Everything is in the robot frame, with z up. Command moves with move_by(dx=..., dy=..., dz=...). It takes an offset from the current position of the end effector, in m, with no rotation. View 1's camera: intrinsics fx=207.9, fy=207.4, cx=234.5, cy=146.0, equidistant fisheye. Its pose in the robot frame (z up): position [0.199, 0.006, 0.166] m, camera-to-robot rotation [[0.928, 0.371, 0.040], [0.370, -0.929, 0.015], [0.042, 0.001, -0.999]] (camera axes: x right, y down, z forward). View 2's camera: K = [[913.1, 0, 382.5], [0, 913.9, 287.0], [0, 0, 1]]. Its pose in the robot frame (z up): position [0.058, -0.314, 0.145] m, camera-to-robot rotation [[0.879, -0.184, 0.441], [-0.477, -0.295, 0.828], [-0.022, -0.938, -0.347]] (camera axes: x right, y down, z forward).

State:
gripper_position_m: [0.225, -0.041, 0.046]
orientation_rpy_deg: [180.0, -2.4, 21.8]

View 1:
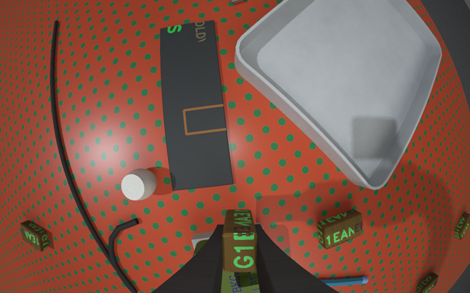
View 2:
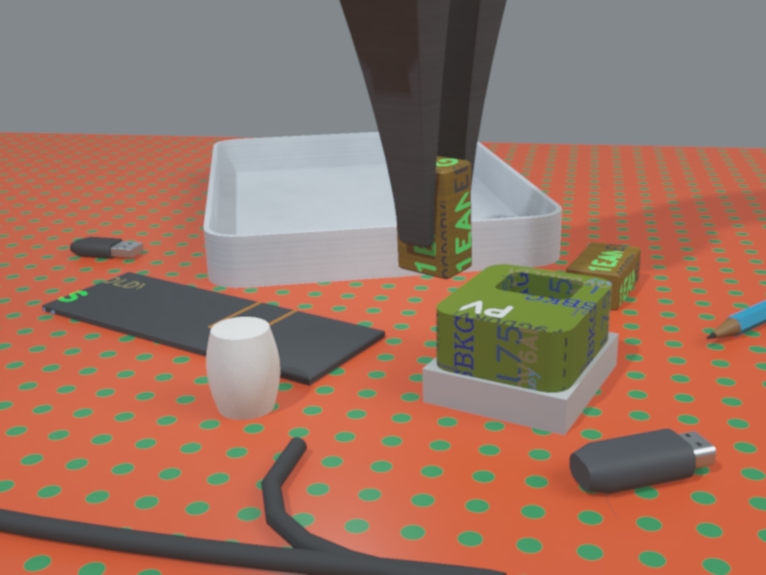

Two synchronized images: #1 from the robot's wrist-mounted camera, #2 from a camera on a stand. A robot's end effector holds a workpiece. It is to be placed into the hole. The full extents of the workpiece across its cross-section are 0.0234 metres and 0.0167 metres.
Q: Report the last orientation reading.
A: [180.0, -2.4, 21.8]
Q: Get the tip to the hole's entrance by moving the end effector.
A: move_by(dx=0.022, dy=-0.034, dz=0.000)
